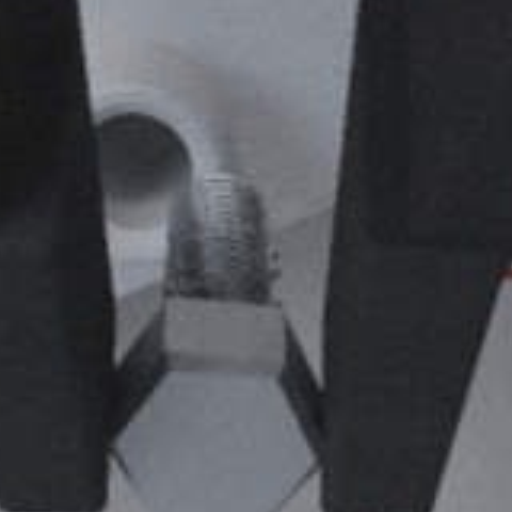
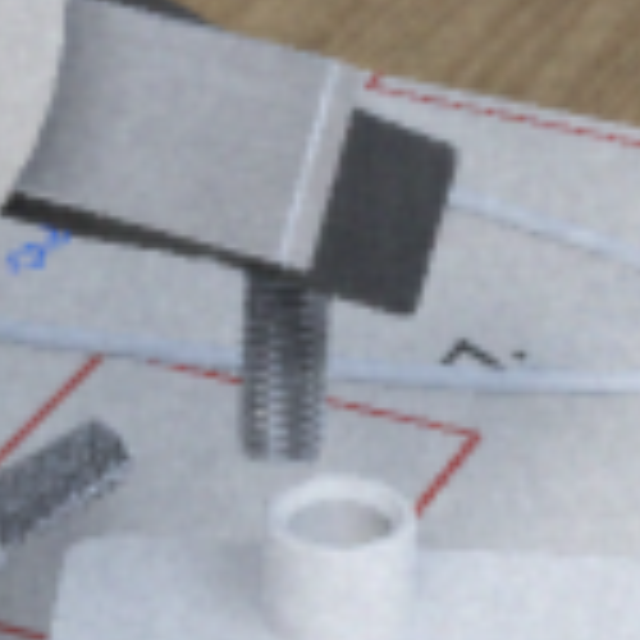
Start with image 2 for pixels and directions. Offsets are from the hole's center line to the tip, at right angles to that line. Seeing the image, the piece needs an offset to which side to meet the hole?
The right
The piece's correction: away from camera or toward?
Toward the camera.
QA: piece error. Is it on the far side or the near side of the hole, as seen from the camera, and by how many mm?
Far side, 5 mm
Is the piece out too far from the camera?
Yes
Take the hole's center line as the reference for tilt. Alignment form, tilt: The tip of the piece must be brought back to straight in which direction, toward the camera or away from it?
The tip must be brought back 3° away from the camera.
